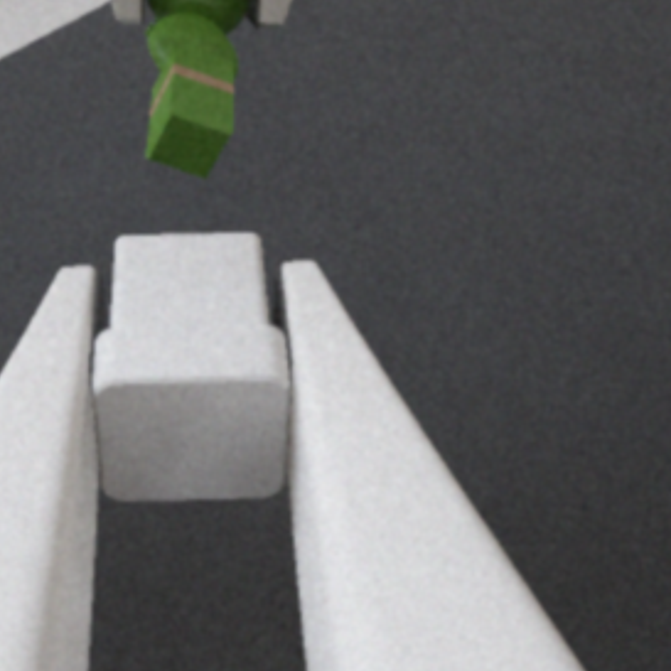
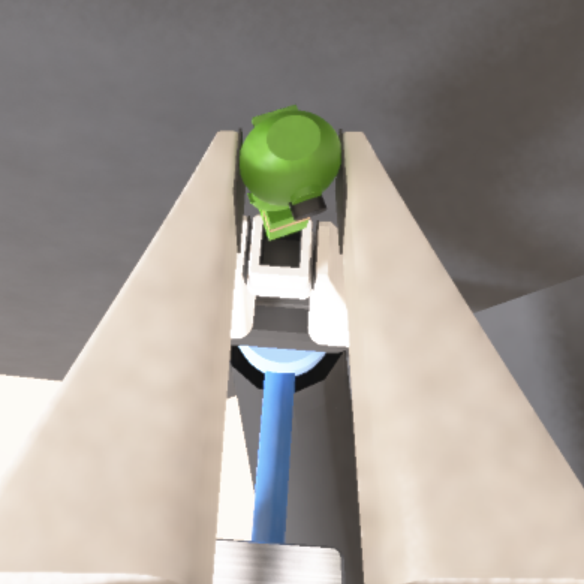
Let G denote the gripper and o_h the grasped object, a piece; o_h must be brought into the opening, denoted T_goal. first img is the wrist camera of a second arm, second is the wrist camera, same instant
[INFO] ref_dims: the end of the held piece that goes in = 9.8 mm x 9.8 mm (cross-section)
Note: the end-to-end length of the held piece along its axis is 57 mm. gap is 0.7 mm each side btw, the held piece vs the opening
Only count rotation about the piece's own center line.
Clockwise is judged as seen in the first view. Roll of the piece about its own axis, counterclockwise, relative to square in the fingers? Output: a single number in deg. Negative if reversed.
-20
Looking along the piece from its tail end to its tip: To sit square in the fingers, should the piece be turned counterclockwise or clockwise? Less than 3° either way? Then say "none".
clockwise
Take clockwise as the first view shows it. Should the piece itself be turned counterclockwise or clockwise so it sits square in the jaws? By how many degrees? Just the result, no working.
20° counterclockwise
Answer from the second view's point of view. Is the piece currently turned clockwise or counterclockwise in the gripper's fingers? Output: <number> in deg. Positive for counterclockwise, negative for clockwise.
20
